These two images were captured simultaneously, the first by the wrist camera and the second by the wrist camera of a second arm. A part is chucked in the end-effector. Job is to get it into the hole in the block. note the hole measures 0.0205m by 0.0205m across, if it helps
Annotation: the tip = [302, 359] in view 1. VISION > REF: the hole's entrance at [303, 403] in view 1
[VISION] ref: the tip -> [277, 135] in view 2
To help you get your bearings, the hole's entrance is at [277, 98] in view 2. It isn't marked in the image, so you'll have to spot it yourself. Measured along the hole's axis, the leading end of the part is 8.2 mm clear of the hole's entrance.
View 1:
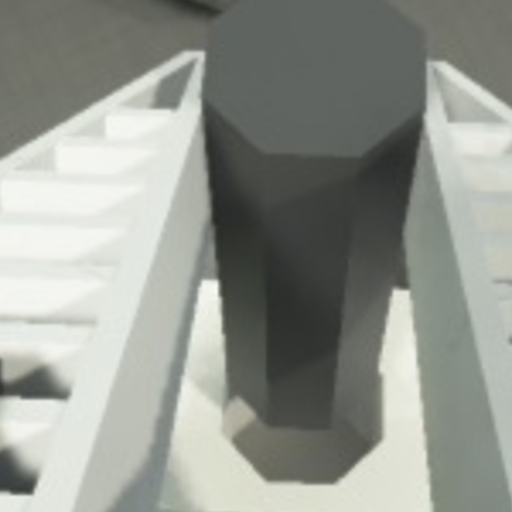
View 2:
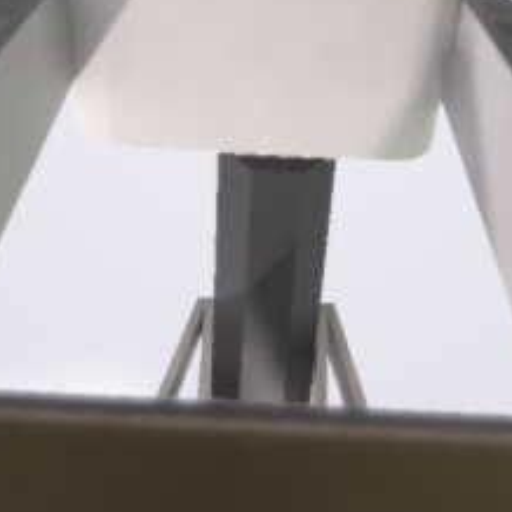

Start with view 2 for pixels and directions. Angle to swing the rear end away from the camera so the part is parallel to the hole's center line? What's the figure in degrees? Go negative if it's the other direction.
0
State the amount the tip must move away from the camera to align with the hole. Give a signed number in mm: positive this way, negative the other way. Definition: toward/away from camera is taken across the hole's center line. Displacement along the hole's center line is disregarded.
-3
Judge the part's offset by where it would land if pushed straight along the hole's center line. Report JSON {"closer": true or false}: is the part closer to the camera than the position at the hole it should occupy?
{"closer": false}
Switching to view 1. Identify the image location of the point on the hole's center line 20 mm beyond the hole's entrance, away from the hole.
[306, 338]
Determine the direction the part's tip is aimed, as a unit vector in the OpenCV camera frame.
[-0.02, 0.56, 0.83]
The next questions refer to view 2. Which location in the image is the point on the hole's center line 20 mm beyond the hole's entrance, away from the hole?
[270, 206]
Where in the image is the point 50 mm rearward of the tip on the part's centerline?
[262, 363]
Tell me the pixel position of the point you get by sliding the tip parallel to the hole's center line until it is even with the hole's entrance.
[280, 89]
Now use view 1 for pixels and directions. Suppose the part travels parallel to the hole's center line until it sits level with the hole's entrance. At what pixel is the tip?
[301, 384]
